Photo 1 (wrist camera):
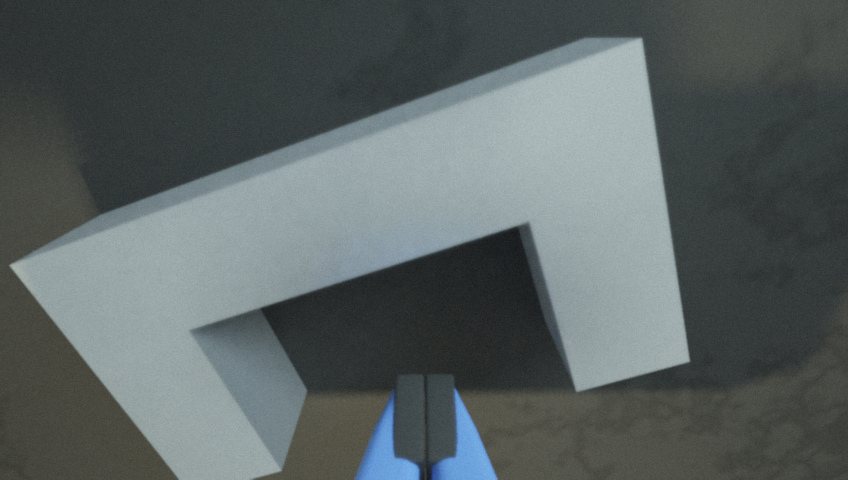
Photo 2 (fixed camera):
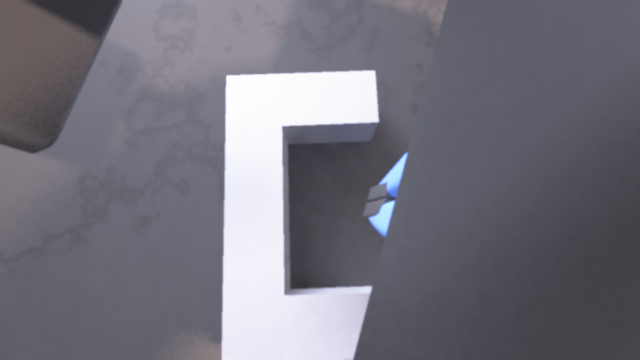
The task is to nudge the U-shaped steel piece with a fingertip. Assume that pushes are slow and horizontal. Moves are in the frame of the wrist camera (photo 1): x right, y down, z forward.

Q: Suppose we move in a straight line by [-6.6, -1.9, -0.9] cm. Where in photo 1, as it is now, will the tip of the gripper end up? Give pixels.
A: [161, 322]

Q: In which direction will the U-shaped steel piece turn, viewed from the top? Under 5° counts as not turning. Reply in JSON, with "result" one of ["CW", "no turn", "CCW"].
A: {"result": "CW"}

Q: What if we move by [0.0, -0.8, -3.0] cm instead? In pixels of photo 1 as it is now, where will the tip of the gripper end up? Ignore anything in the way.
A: [424, 395]
